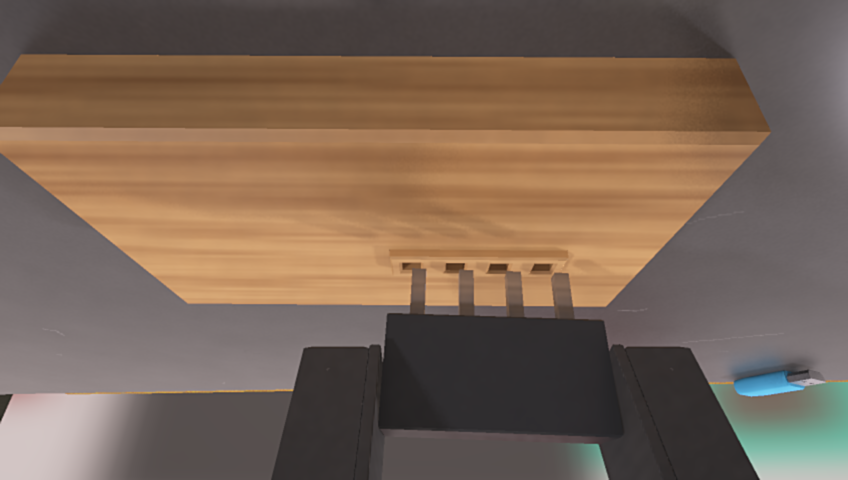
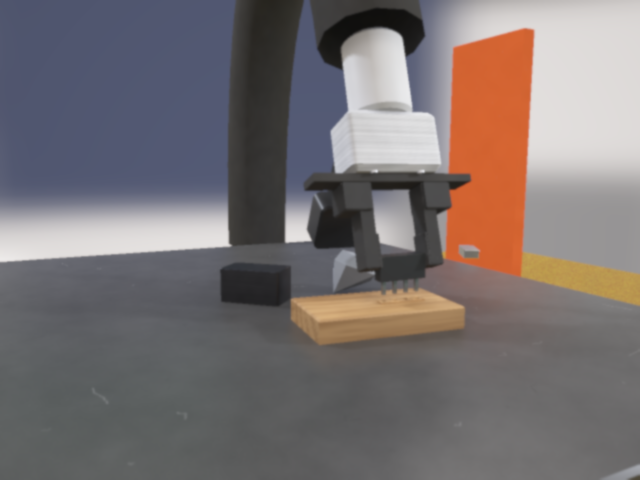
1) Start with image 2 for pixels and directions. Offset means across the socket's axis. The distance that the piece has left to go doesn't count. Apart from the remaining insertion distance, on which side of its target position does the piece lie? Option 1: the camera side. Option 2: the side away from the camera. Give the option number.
2

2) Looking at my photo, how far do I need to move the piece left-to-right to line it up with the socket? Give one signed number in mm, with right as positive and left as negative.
+1 mm

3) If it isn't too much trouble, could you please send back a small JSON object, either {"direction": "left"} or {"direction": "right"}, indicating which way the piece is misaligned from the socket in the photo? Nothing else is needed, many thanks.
{"direction": "left"}
